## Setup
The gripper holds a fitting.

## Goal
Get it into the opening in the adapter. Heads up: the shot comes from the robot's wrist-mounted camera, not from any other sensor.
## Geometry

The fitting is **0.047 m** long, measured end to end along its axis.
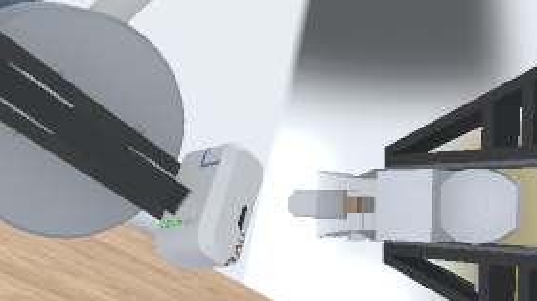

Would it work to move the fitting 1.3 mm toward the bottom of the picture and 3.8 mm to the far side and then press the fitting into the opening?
Not yet. Swing the fitting's rear end 7° toward the top of the picture and 5° to the far side, pivoting on its tip. Turn it 28° clockwise, as seen from its rear end. Then make that move, and push it straight in.
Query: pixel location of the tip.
[288, 203]
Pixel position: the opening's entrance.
[242, 216]
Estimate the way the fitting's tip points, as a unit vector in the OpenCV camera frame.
[-0.74, -0.03, 0.68]
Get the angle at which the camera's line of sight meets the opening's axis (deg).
47
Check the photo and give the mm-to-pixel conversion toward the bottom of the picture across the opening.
4.5
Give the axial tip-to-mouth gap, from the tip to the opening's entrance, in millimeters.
16.7
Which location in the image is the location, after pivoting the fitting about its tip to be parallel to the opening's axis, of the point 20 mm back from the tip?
[375, 190]
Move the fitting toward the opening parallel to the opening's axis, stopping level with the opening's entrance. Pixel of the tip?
[229, 212]
